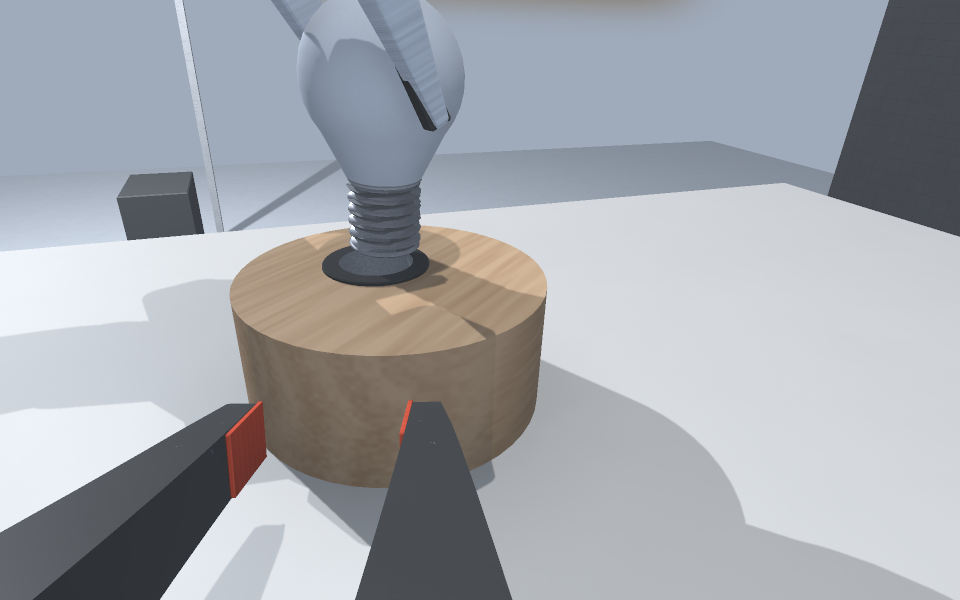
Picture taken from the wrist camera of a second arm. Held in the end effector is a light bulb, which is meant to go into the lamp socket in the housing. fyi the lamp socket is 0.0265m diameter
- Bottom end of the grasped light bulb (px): (385, 244)
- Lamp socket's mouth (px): (376, 260)
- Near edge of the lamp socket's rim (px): (376, 275)
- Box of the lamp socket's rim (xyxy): [339, 247, 413, 275]
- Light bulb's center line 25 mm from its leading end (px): (384, 177)
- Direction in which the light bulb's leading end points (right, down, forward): [-0.07, 0.87, 0.49]
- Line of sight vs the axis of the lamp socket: 68°
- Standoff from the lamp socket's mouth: 0.0049 m
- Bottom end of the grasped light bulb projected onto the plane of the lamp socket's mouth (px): (385, 257)

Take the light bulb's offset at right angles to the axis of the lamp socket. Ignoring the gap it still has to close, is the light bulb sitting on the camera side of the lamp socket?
No

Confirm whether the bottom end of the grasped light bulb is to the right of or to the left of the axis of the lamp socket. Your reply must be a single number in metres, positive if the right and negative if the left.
0.0035

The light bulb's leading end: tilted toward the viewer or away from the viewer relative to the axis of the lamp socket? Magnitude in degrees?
3° away

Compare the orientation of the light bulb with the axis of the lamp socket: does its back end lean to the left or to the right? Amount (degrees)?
1° right
